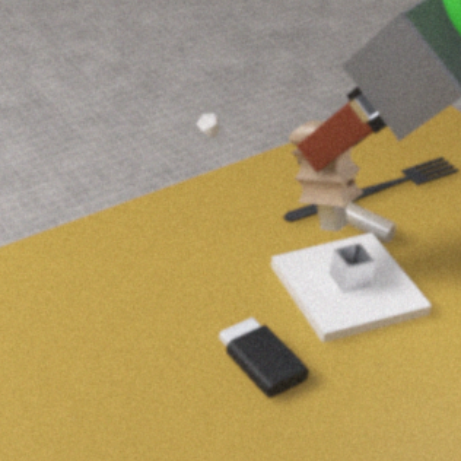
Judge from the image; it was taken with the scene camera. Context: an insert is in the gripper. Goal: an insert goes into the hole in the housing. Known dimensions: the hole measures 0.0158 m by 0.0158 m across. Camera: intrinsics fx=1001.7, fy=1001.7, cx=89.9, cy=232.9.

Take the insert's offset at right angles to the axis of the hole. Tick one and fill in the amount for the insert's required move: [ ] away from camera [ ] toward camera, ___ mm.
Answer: Toward camera, 9.0 mm
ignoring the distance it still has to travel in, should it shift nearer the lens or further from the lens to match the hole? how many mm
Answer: nearer the lens, 9.0 mm
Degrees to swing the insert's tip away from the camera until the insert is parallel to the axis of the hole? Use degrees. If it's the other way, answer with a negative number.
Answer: 15
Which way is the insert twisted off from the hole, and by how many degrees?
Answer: Counterclockwise, 33°
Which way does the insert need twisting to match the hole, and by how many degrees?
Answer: Clockwise, 33°
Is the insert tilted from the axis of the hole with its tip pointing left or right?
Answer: right
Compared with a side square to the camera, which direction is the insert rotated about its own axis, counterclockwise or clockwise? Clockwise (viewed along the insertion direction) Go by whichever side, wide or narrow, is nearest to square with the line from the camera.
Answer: clockwise
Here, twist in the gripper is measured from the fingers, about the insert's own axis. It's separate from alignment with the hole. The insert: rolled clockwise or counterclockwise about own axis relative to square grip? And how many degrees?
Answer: counterclockwise, 10°
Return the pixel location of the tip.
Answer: (334, 226)
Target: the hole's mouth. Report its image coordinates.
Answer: (354, 255)
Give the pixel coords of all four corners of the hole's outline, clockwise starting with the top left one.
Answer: (336, 249), (359, 244), (371, 260), (349, 265)
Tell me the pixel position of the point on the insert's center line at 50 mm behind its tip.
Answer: (324, 152)
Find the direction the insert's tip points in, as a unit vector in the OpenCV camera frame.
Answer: [0.21, 0.91, 0.36]
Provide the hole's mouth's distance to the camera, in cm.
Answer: 65.3 cm
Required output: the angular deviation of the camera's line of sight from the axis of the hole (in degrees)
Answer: 49°
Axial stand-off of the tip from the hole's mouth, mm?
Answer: 13.0 mm
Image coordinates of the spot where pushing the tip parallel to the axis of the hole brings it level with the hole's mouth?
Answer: (331, 241)
